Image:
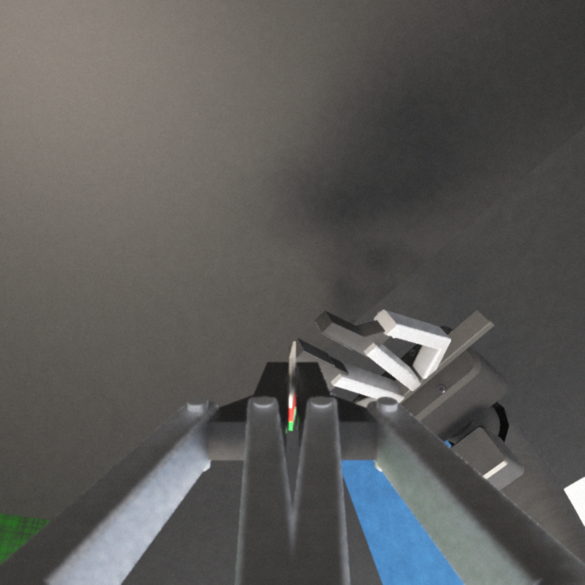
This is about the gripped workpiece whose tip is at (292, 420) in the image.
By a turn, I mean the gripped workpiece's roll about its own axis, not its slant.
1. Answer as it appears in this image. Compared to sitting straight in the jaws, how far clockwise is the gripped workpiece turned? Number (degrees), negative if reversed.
8
